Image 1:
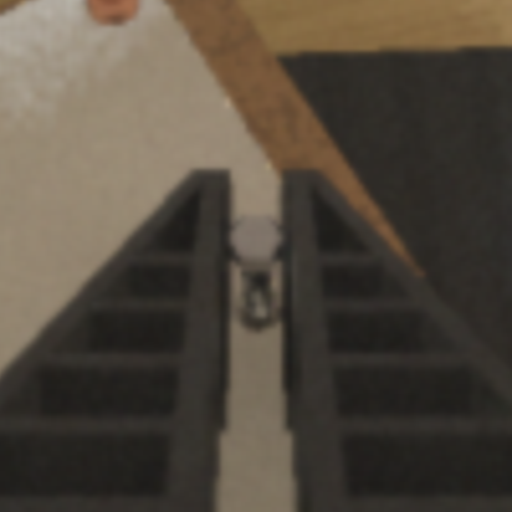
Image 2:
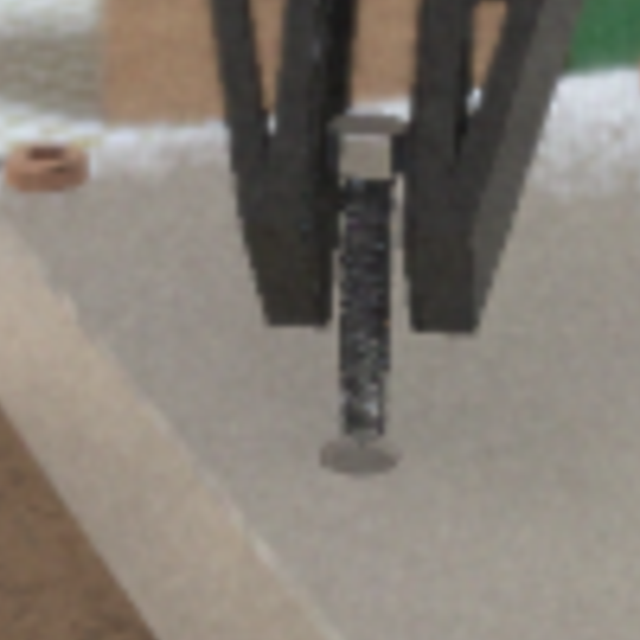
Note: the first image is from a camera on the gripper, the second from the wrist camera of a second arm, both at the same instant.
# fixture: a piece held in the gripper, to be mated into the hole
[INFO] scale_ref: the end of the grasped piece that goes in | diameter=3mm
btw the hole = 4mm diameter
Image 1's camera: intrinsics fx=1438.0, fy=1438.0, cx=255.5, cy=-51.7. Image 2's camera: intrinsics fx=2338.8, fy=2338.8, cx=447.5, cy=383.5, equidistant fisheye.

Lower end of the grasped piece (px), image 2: (361, 433)
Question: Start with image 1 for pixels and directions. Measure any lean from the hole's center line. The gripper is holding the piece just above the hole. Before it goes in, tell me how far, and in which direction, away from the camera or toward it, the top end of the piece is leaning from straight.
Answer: 3 degrees, toward the camera
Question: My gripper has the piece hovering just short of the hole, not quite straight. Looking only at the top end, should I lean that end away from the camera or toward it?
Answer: Away from the camera.
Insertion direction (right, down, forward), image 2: [-0.03, 0.89, 0.45]
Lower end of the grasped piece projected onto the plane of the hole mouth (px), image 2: (361, 454)
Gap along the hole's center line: 0.0014 m
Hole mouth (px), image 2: (361, 455)
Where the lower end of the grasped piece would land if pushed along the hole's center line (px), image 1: (258, 309)
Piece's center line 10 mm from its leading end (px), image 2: (366, 268)
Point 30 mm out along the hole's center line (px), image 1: (257, 175)
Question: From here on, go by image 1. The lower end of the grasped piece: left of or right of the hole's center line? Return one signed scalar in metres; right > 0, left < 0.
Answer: 0.0000
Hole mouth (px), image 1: (258, 308)
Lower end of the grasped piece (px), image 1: (258, 304)
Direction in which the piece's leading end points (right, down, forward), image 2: [-0.04, 0.92, 0.40]
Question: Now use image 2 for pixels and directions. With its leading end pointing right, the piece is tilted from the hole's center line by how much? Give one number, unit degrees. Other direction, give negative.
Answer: -1
